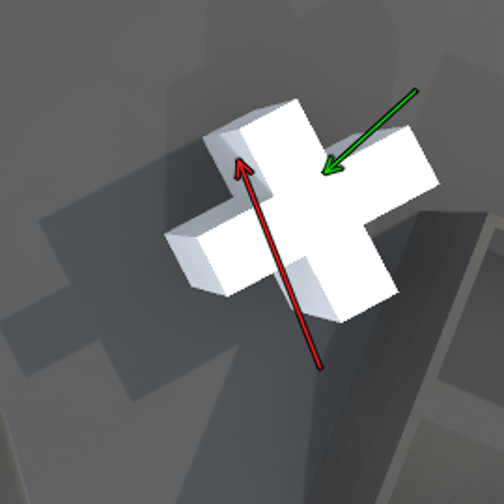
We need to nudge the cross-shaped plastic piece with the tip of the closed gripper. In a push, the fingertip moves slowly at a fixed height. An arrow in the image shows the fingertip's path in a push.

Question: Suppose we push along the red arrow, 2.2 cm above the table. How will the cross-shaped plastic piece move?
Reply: It slides, and turns clockwise by about 35° (seen from above).
